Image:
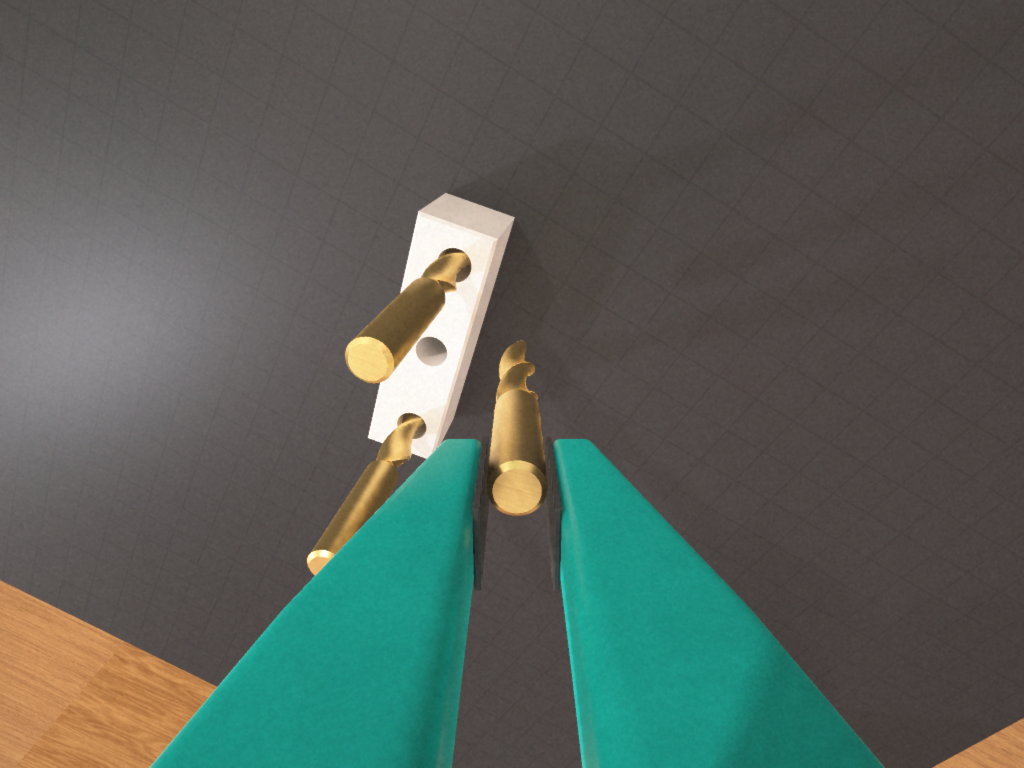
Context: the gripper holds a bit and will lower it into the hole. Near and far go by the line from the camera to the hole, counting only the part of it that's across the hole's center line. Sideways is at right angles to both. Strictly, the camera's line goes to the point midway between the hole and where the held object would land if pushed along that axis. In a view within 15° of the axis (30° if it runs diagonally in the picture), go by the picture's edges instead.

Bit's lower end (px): [517, 355]
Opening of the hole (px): [431, 351]
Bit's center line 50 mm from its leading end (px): [517, 400]
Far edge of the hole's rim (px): [425, 364]
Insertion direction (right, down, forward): [0.16, -0.45, 0.88]
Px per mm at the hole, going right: 2.7
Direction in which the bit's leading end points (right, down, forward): [0.00, -0.29, 0.96]
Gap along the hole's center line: 2.4 mm
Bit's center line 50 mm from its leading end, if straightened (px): [488, 428]
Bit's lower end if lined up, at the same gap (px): [429, 354]
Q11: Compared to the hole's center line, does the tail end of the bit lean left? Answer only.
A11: No
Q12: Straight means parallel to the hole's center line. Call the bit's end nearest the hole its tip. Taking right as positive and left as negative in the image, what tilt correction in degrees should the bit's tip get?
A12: 3°
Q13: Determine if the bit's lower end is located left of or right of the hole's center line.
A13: Right
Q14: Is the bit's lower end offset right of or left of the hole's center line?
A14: Right
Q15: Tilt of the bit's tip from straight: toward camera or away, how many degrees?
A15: Away, 14°
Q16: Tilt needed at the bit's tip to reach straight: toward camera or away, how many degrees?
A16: Toward, 14°
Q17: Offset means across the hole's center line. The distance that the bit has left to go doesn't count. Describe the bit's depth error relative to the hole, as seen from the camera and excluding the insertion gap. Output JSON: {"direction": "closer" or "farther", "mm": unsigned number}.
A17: {"direction": "closer", "mm": 16.8}
